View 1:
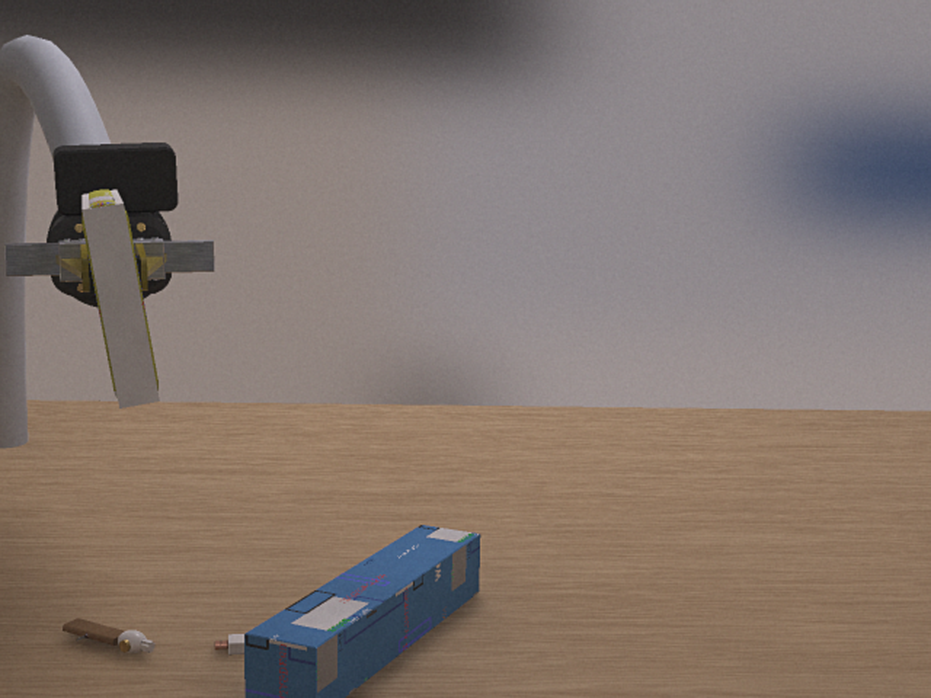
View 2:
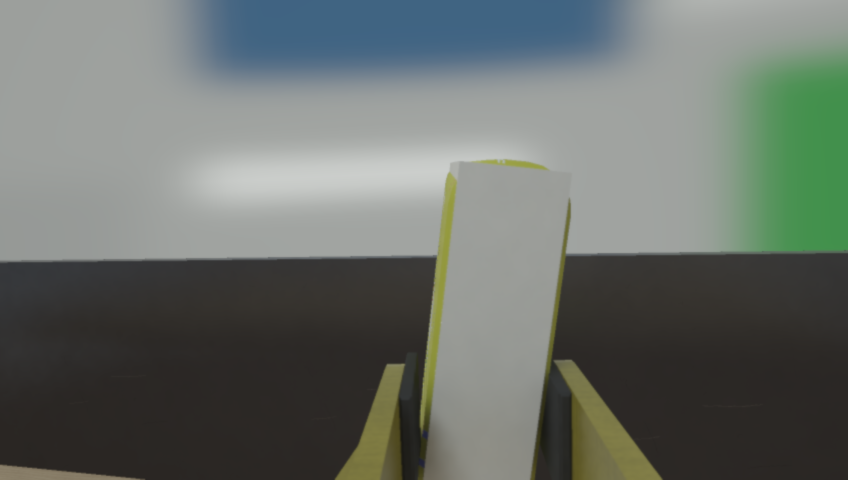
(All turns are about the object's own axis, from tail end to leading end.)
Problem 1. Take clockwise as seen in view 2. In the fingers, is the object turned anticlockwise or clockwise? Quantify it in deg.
clockwise, 8.2°

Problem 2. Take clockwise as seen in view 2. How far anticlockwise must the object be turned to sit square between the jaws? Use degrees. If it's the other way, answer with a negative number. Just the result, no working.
8.2

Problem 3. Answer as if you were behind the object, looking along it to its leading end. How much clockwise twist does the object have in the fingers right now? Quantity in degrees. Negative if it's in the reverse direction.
8.2
